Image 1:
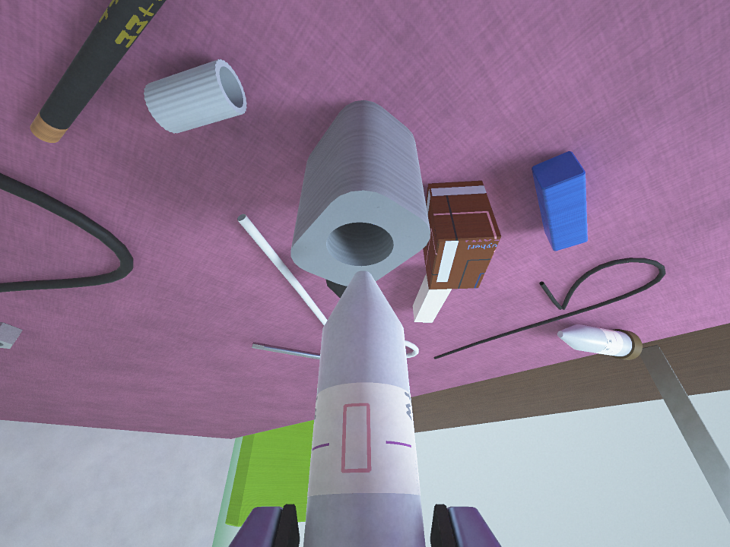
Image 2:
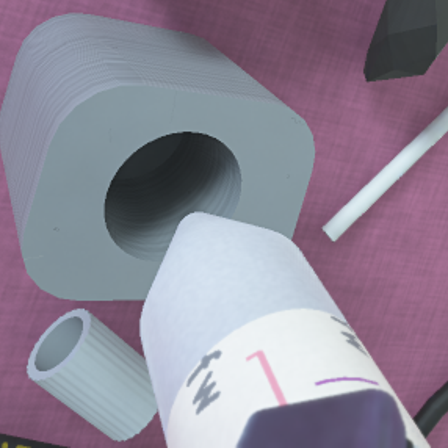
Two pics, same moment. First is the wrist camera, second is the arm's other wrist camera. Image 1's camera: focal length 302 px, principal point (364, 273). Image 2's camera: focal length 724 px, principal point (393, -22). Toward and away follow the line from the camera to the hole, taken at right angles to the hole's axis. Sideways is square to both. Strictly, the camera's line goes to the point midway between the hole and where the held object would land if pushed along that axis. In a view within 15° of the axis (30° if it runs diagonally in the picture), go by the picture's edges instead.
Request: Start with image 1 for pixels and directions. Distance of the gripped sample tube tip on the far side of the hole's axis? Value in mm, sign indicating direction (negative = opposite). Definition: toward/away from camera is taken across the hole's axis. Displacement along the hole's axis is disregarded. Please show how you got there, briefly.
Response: Image 1: tip at (362, 276), hole at (360, 246)
Image 2: tip at (195, 228), hole at (176, 197)
Let g be the gap along the axis, d the offset away from image 1's camera, and s the offset to the right in image 1
s ≈ 0.9 mm
In image 1 it looks 8.9 mm out along the axis: 0.76 g + 0.64 d = 8.9
In image 2 it looks -0.2 mm across the axis (right is positive): 0.99 d + 0.12 s = -0.2
Solving: g = 12.0 mm, d = -0.3 mm
Answer: -0.3

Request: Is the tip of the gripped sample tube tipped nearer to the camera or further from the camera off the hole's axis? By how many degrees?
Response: further, 5 degrees

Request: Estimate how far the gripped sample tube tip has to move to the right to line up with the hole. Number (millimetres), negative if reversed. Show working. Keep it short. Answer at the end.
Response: Tip at (362, 276), hole at (360, 246)
Gap along the axis ≈ 11.9 mm
Pushed straight in, it lands at (362, 245)
Its miss has a component of 2.8 px to the right
Scale that way ≈ 3.13 px/mm
Offset = 2.8 / 3.13 = 0.9 mm
Answer: -0.9
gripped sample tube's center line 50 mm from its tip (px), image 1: (364, 479)
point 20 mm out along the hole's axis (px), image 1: (359, 300)
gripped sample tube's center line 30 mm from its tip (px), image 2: (257, 369)
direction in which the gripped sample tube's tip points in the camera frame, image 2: [-0.46, -0.20, 0.86]
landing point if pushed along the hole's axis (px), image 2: (172, 193)
